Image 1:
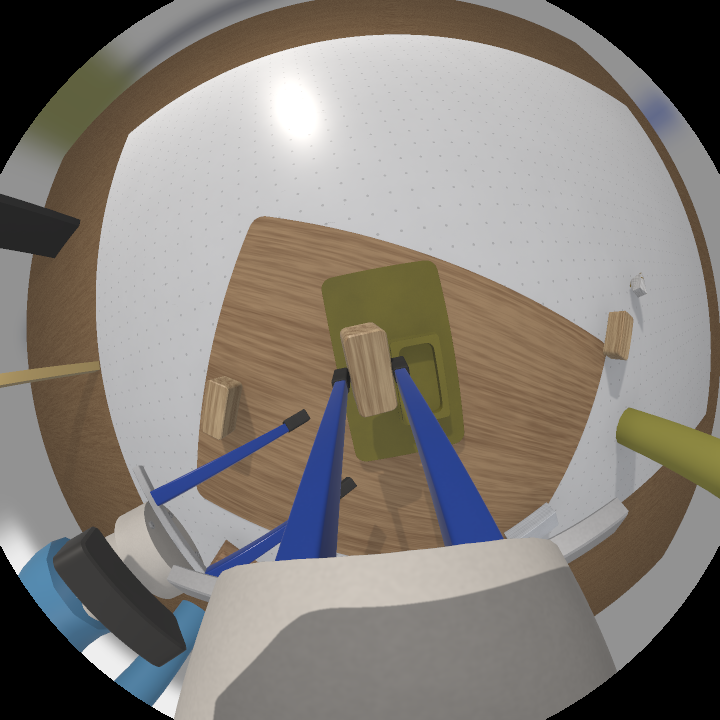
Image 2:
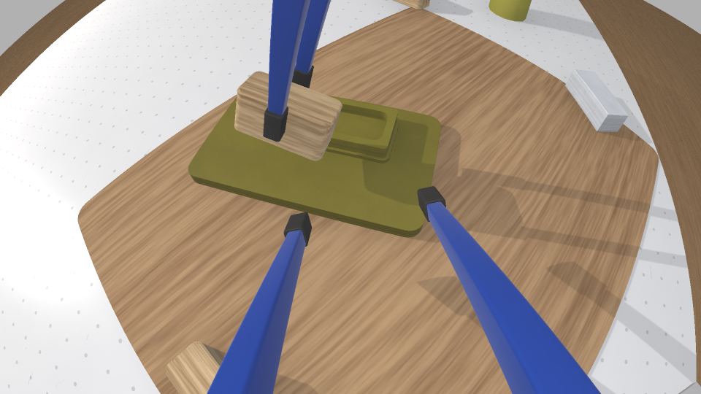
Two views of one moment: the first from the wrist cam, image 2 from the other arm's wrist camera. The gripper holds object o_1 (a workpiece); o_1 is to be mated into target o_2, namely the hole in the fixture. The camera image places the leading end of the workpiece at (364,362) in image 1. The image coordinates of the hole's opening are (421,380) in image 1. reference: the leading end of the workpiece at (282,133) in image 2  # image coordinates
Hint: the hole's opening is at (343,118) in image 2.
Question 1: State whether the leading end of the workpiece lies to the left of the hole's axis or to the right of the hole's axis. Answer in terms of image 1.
Left
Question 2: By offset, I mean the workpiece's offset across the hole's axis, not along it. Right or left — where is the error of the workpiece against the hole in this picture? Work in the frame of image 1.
Left
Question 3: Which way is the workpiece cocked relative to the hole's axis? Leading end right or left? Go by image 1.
Left
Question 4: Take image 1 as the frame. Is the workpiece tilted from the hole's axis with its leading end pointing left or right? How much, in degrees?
12.2° left
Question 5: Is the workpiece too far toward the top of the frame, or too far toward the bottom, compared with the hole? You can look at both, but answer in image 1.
Too far toward the top
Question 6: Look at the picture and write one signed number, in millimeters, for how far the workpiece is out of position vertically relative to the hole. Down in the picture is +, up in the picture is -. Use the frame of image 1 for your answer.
-15.1 mm
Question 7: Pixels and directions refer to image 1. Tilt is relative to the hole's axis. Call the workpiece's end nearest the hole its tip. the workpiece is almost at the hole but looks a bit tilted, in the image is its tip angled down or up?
its tip is angled up.
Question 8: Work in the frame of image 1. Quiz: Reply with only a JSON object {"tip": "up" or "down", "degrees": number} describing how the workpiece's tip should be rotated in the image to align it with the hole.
{"tip": "down", "degrees": 12.7}
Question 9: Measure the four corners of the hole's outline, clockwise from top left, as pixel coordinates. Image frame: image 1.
(397,348), (432,341), (443,411), (409,418)
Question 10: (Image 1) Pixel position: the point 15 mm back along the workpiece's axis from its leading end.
(368,369)
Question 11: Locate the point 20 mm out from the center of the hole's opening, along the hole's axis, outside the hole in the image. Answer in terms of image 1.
(427,385)
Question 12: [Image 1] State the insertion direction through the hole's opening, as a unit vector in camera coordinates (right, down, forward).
[0.05, -0.08, 1.00]
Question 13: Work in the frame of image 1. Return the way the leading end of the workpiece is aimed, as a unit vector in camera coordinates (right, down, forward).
[-0.16, -0.29, 0.94]
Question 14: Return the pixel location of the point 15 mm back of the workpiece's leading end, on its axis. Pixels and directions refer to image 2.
(287,111)
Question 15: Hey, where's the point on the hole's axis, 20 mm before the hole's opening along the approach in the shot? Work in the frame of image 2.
(343,94)
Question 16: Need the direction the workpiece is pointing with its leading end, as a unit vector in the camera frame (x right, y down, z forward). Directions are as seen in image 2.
[-0.29, 0.60, 0.75]
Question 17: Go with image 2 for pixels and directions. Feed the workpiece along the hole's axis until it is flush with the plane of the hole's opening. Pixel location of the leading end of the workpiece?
(287,154)
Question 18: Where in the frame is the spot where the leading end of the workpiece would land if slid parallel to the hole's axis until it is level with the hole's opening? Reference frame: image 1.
(365,360)
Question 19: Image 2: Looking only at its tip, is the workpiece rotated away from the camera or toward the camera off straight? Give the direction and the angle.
Toward the camera, 2.6°
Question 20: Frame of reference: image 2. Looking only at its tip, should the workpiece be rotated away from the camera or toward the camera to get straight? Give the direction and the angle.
Away from the camera, 2.6°
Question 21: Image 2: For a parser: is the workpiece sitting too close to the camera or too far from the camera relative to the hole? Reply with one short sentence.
It is too close to the camera.
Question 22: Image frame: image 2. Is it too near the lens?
Yes
